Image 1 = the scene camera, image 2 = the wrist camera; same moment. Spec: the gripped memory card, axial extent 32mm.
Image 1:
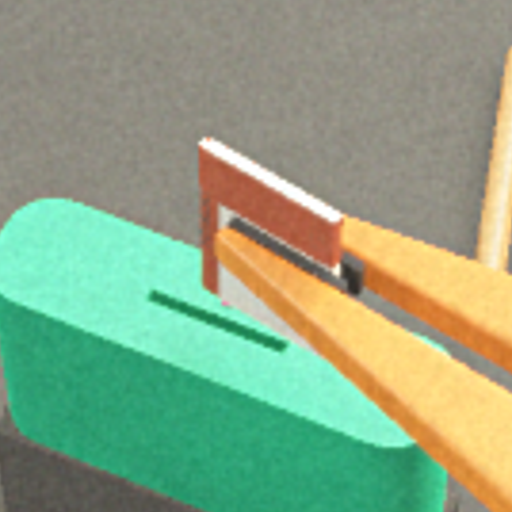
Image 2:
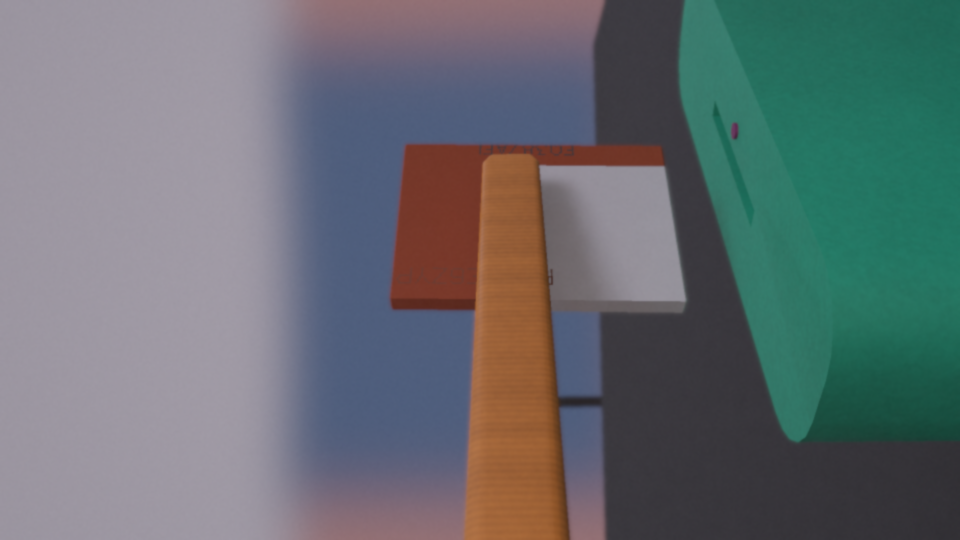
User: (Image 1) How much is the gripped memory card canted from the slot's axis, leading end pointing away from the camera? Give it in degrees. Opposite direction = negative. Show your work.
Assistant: If it were straight, the gripped memory card would be seen about 37° from end-on
It's seen about 39° from end-on
Its back end leans 39 - 37 = 2° away from the camera, so its leading end points towards the camera
Final answer: -2

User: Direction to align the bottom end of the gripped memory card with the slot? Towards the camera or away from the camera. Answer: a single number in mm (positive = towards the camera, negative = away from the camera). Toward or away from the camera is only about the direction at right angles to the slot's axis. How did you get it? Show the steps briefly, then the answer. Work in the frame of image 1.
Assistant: Image 1: leading end at [268, 321], slot at [217, 321]
Image 2: leading end at [672, 224], slot at [731, 158]
Let g be the gap along the axis, d the offset away from image 1's camera, and s the offset to the right in image 1
s ≈ 7.9 mm
In image 1 it looks -0.2 mm out along the axis: 0.6 g + 0.8 d - 0.01 s = -0.2
In image 2 it looks 6.5 mm out along the axis: 0.97 g - 0.03 d - 0.23 s = 6.5
Solving: g = 8.4 mm, d = -6.4 mm
Final answer: -6.4

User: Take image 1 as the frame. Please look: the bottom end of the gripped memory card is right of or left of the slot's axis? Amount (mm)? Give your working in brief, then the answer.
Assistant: Leading end at [268, 321], slot at [217, 321]
Gap along the axis ≈ 8.4 mm
Pushed straight in, it lands at [268, 353]
Its miss has a component of 50.3 px right
Scale that way ≈ 6.33 px/mm
Offset = 50.3 / 6.33 = 7.9 mm
Final answer: Right, 7.9 mm

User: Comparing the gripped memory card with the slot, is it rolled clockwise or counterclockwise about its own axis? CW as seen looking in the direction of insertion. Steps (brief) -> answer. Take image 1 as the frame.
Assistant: Across its leading end, its midline runs from [205, 284] to [331, 359]
Matched to the slot, that would run from [198, 293] to [338, 349]
So it's rolled about 11° clockwise
Final answer: Clockwise

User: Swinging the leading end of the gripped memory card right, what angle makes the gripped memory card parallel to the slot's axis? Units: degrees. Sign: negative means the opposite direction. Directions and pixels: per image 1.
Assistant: 1
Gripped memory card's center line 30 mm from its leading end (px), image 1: [270, 188]
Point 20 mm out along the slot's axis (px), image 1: [214, 240]
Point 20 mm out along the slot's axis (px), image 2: [568, 162]
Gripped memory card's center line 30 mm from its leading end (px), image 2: [415, 221]
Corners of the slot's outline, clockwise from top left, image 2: [714, 100], [754, 210], [750, 227], [712, 116]
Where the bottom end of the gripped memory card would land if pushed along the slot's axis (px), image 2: [745, 222]

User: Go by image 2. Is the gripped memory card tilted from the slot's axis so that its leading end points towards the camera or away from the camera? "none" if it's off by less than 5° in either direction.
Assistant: none
